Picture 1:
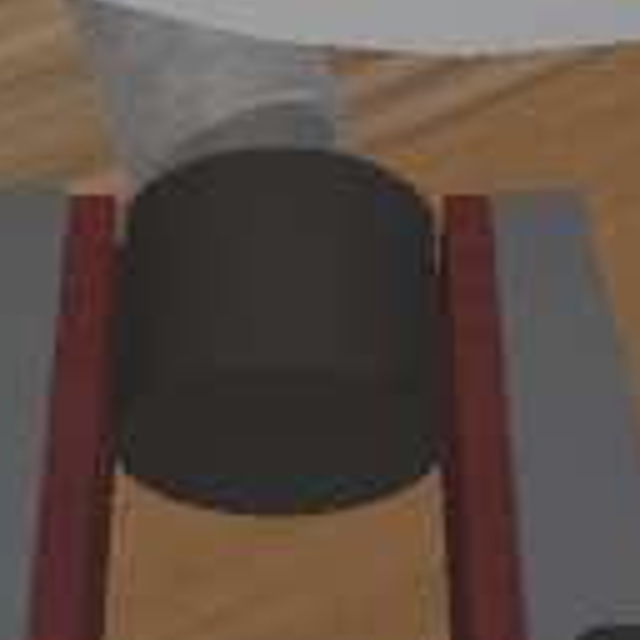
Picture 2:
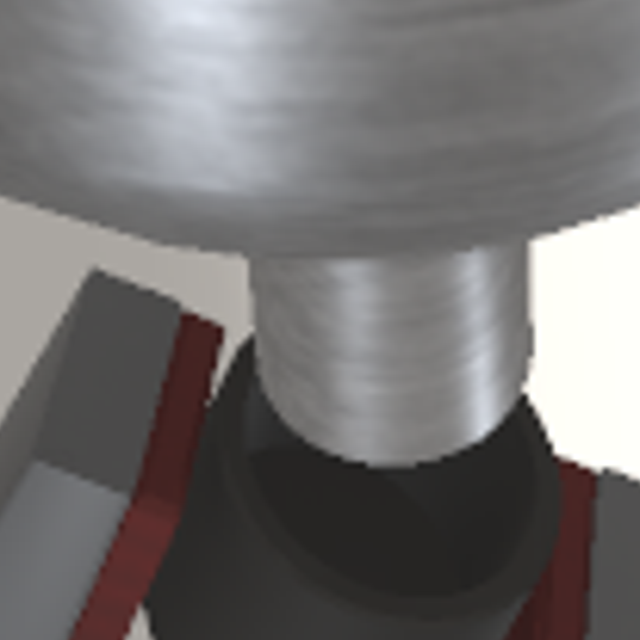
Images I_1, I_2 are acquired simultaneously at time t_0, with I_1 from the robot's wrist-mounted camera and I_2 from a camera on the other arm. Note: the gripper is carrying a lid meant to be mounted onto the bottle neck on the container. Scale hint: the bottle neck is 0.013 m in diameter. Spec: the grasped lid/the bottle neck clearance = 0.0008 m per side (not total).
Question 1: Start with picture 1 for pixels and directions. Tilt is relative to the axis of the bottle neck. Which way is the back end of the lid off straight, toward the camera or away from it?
Toward the camera, by 7.5°.

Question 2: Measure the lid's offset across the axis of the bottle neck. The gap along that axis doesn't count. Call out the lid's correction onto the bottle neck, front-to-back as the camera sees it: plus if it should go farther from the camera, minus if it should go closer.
+1.8 mm

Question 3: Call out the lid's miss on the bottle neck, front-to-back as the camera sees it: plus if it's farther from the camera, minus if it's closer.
-1.8 mm

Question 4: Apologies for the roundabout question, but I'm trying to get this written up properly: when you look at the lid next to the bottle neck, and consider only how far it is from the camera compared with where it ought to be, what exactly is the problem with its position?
It's too close to the camera

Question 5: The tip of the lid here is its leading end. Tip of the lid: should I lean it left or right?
Left.
